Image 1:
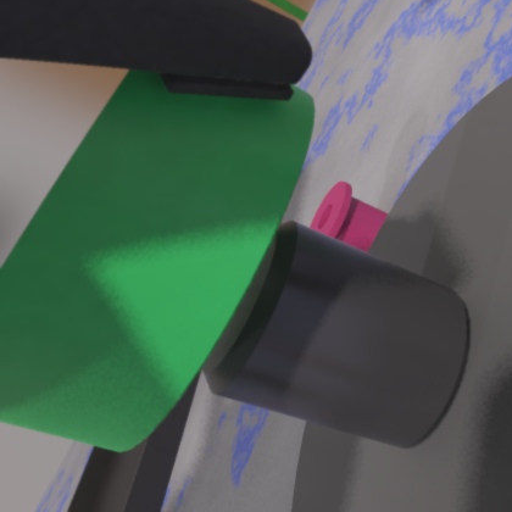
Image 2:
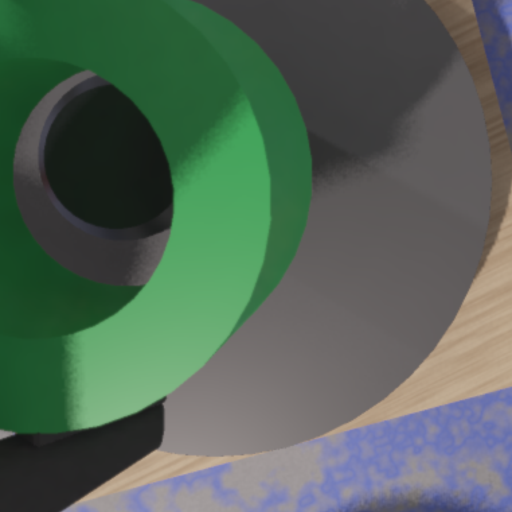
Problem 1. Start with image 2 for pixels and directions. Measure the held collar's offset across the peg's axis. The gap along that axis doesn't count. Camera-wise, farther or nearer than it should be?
Nearer

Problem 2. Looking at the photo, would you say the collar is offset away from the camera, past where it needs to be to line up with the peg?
No

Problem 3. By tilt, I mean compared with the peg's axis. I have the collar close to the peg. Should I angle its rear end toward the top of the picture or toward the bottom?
Top

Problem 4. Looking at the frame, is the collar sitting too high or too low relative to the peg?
Too low

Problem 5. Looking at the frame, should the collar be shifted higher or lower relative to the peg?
Higher
